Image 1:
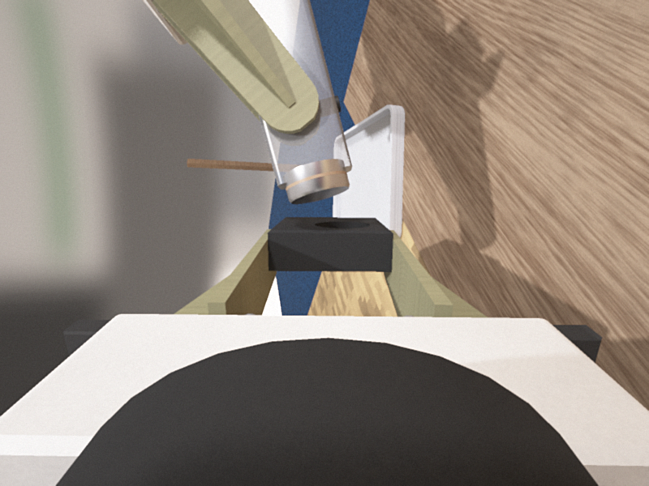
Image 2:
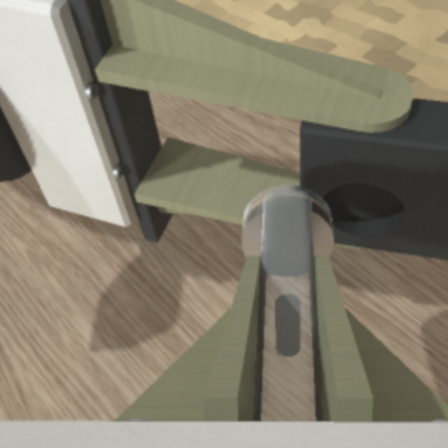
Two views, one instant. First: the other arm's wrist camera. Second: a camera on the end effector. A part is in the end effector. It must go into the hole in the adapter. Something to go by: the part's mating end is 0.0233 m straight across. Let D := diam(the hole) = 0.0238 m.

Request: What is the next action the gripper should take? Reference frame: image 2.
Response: Tilt the part's rear end 9° to the left and 16° further from the camera, pivoting on its tip. Shift the part 19.6 mm to the right and 7.3 mm further from the camera. Then guide it straight in.
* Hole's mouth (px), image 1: [342, 224]
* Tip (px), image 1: [320, 195]
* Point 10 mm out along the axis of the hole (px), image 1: [342, 201]
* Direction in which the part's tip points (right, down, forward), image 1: [0.26, 0.97, -0.02]
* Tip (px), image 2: [287, 219]
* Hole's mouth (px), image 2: [362, 211]
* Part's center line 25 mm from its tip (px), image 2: [287, 284]
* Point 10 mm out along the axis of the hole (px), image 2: [357, 240]
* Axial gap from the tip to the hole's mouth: 13.1 mm
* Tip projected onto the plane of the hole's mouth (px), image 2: [296, 181]
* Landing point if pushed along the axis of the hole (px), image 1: [320, 230]
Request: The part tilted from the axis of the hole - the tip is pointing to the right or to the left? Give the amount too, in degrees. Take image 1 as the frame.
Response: 15° right
